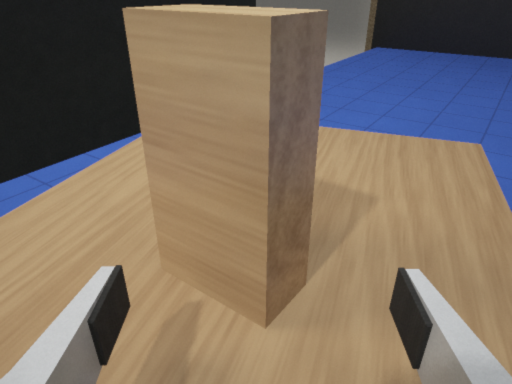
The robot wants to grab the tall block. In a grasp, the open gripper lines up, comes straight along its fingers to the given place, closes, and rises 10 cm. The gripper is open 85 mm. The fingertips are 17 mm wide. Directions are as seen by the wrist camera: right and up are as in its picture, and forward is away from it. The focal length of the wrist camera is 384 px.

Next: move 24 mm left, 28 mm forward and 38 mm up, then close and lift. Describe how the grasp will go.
A finger hits the tall block on the way in.

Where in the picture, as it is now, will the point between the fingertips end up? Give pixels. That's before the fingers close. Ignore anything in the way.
[198, 173]

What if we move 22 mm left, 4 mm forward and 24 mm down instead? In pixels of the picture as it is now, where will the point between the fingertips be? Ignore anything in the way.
[192, 355]
